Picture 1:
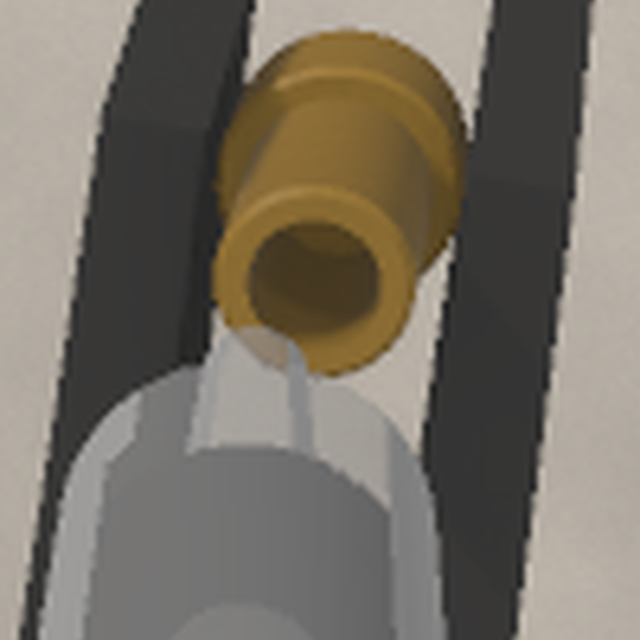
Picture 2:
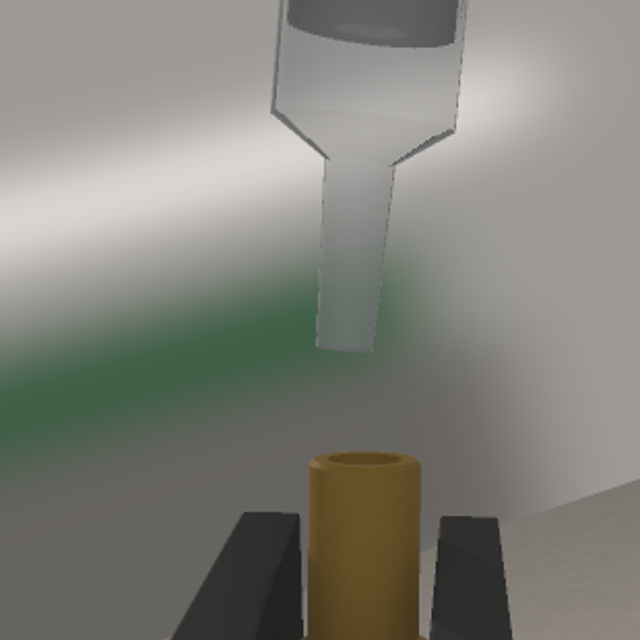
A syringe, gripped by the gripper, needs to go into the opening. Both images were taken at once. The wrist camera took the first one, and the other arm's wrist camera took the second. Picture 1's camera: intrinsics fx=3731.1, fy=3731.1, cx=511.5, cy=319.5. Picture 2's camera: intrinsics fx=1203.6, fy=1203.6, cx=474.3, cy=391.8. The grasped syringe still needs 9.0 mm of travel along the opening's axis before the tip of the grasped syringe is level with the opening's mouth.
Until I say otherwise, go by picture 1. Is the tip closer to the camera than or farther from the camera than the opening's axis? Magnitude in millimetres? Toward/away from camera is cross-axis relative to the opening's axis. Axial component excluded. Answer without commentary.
1.7 mm farther
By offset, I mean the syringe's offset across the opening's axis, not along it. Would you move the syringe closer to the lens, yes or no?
Yes
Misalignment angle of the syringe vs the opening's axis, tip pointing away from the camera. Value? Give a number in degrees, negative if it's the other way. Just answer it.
0
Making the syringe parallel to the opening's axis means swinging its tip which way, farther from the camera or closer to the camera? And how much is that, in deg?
0°
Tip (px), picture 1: (255, 376)
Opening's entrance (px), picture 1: (314, 285)
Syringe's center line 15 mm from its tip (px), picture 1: (249, 509)
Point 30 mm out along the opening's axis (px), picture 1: (253, 527)
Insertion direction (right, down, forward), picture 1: [0.03, -0.31, 0.95]
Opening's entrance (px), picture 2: (365, 458)
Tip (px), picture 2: (344, 349)
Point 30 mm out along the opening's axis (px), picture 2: (369, 82)
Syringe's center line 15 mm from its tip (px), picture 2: (360, 158)
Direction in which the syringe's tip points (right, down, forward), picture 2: [-0.10, 0.99, 0.11]
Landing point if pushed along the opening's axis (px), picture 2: (343, 461)
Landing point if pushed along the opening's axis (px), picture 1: (273, 311)
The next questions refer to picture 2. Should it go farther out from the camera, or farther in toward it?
Farther out from the camera, 1.3 mm.
